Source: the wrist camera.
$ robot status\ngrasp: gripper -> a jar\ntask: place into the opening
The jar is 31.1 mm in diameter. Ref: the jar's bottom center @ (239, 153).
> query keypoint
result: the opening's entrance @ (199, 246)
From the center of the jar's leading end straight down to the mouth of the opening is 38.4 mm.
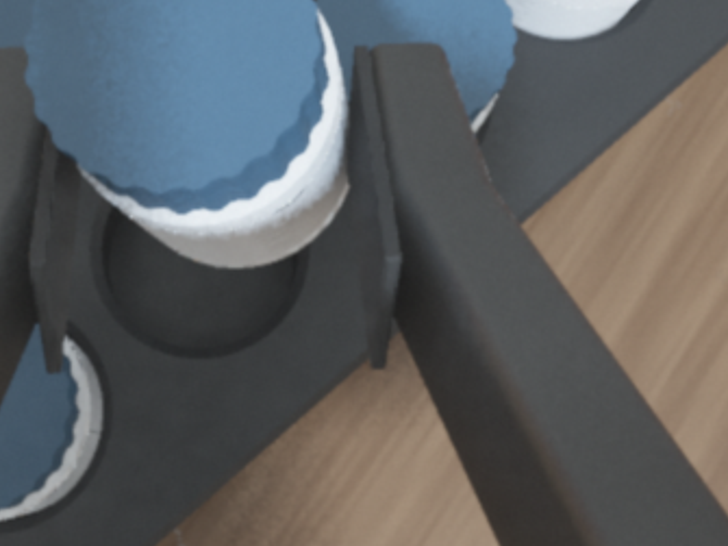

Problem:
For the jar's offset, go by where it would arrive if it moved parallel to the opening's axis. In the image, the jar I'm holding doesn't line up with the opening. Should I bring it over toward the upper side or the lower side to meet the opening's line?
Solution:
lower
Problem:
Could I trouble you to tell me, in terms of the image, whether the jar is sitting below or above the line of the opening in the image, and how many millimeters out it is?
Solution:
Above, 6 mm
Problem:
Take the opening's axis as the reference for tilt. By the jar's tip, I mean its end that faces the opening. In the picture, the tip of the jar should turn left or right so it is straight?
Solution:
left
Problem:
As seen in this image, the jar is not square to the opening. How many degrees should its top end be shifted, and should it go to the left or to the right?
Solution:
9 degrees, to the right
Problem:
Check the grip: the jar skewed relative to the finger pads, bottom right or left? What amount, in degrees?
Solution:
Right, 9 deg
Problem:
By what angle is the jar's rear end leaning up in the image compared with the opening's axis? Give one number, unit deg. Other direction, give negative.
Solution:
-1
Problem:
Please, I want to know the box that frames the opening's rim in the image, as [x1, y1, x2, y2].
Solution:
[100, 150, 298, 347]
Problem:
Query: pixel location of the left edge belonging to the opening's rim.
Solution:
(100, 246)
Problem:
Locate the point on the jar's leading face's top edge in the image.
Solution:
(238, 57)
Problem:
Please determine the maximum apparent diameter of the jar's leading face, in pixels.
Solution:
201 px
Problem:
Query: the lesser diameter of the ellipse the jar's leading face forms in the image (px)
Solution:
193 px
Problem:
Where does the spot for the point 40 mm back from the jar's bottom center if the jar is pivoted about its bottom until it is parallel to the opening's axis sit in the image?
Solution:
(246, 61)
